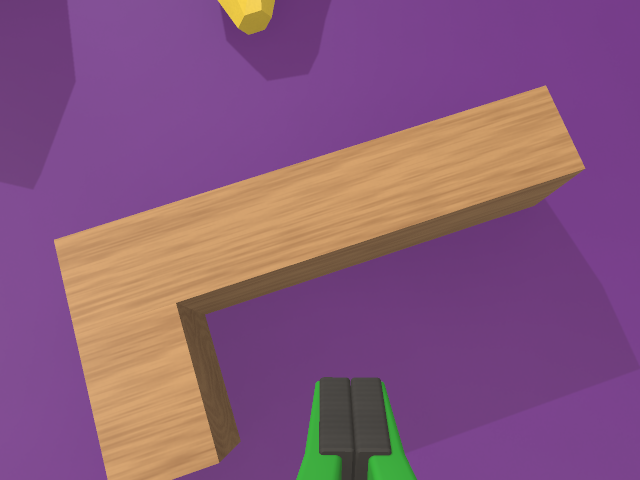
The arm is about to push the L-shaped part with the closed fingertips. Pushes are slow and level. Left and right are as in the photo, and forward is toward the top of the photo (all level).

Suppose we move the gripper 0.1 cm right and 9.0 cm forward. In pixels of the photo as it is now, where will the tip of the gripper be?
[349, 92]

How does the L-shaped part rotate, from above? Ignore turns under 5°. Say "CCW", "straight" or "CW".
CCW
